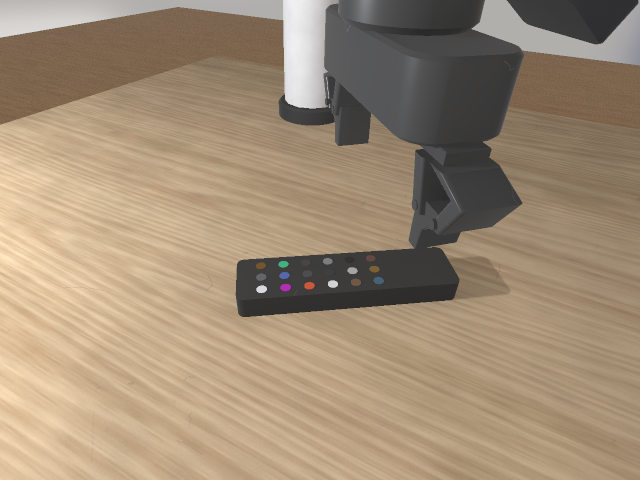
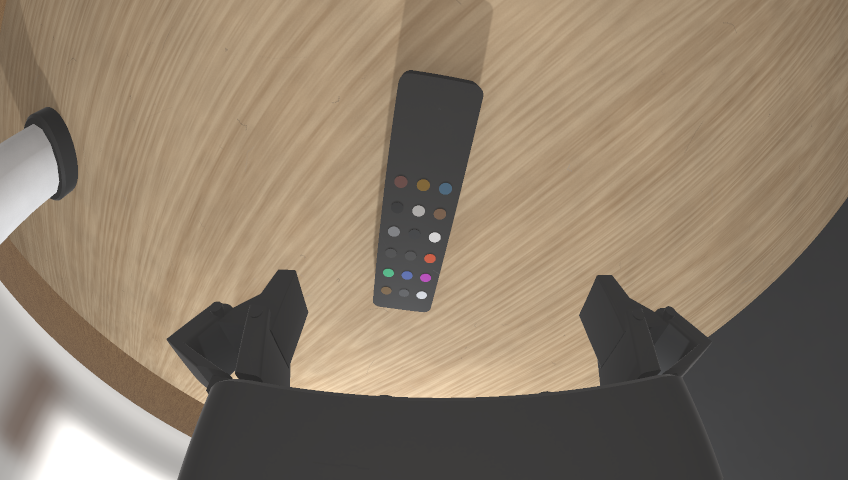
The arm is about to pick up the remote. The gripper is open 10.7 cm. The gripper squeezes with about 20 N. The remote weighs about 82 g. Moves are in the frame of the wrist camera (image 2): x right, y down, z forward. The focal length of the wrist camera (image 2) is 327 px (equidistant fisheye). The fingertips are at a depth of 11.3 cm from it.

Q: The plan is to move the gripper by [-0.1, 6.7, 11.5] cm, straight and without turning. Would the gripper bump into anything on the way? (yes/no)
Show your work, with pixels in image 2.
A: Path of the gripper's tip: [449, 298] to [435, 360]
Height above the table: 9.3 cm to 3.8 cm
Nothing is in the way.
Answer: no
